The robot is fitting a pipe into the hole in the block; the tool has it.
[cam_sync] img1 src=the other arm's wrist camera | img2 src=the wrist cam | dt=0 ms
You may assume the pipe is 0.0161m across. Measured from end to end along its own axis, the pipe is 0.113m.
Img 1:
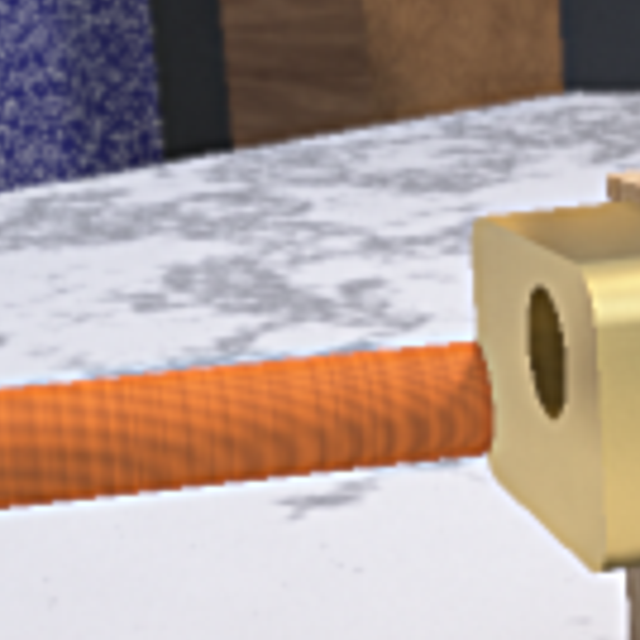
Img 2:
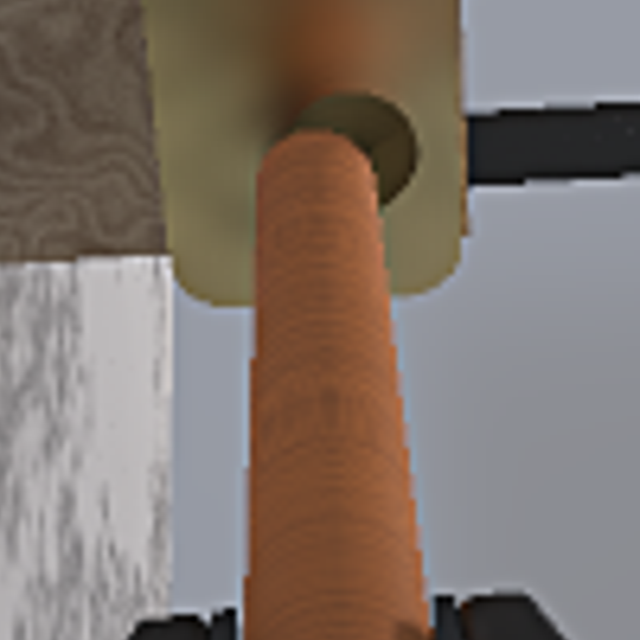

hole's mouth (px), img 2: (351, 153)
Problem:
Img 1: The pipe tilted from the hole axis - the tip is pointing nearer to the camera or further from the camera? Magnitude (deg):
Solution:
2 degrees nearer
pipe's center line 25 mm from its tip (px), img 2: (319, 265)
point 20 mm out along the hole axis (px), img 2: (356, 215)
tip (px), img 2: (315, 185)
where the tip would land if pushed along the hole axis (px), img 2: (314, 155)
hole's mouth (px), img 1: (546, 353)
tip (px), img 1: (480, 397)
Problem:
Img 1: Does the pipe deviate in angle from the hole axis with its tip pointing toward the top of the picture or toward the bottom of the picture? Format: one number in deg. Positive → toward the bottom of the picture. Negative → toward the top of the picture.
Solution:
+1
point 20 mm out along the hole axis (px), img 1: (407, 369)
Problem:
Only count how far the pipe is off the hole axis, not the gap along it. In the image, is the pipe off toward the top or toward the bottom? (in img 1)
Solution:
Bottom
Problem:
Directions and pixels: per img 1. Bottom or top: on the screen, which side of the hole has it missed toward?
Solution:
bottom
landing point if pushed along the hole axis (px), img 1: (548, 389)
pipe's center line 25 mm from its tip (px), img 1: (303, 416)
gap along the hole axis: 10 mm
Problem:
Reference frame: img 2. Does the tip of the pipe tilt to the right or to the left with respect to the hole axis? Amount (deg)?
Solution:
1 degree left
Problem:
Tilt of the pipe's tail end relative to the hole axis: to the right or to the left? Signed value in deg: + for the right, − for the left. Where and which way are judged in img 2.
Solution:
+1
